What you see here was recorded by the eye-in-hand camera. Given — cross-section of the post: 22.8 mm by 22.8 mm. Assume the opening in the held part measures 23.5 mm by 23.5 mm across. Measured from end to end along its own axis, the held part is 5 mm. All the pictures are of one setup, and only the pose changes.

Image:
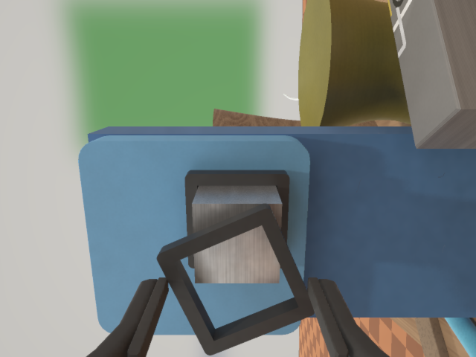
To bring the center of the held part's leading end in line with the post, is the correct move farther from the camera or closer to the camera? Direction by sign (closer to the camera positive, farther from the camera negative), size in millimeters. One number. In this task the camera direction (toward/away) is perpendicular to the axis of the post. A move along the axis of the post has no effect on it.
7.9

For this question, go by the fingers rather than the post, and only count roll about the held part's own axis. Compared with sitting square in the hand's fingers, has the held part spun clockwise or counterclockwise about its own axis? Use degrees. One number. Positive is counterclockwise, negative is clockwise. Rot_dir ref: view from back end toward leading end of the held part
24

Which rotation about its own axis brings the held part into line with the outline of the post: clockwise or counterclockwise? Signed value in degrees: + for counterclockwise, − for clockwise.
-24

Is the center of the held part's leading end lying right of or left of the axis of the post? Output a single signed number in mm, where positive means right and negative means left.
0.1

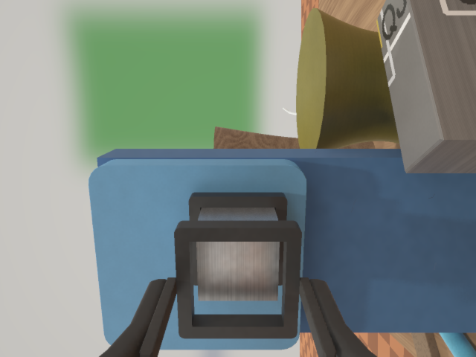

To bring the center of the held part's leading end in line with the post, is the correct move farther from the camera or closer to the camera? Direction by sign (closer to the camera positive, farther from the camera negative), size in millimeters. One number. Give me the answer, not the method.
0.0

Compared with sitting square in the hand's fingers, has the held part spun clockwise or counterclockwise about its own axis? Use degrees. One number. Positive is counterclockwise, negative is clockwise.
0

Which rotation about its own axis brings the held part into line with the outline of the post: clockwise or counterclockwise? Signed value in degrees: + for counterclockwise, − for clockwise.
0

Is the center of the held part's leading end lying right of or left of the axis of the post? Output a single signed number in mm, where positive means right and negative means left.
0.0
